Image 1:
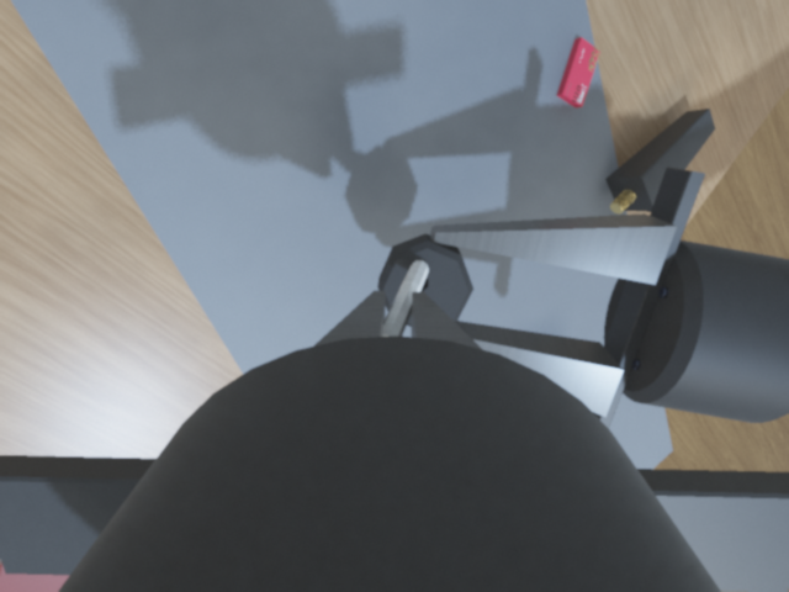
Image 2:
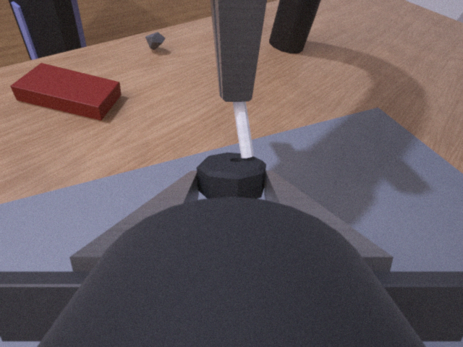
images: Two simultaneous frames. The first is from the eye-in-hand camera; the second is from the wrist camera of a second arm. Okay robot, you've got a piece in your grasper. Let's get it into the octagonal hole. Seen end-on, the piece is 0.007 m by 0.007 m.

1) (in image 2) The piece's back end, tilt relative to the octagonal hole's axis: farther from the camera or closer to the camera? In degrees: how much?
farther, 10.5°
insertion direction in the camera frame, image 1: [0.01, -0.34, 0.94]
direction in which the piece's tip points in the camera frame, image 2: [0.16, 0.97, 0.19]
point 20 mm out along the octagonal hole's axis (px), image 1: [421, 299]
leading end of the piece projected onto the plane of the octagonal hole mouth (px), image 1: [419, 267]
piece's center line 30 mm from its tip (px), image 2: [239, 105]
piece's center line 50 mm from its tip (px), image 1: [392, 330]

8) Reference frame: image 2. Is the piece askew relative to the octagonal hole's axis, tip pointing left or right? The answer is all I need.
right
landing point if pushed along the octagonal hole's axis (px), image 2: [247, 159]
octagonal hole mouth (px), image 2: [236, 159]
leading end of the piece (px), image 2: [247, 156]
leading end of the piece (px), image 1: [419, 268]
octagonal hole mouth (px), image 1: [419, 283]
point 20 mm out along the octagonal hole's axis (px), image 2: [236, 126]

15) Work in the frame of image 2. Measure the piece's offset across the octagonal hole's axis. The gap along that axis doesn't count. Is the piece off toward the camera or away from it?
away

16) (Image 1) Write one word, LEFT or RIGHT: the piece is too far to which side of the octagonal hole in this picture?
RIGHT

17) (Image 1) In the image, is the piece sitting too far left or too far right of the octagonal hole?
Right
